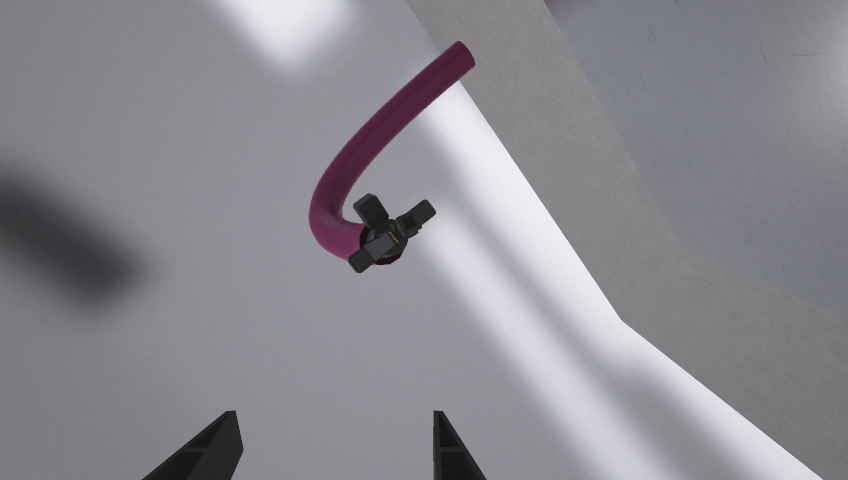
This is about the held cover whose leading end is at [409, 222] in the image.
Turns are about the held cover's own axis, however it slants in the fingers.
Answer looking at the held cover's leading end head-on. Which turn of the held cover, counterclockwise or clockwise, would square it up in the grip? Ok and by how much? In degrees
Counterclockwise, 13 degrees

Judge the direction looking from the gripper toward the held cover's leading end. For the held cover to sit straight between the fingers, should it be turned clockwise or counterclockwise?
Clockwise

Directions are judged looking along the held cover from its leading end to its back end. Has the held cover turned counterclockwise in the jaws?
No
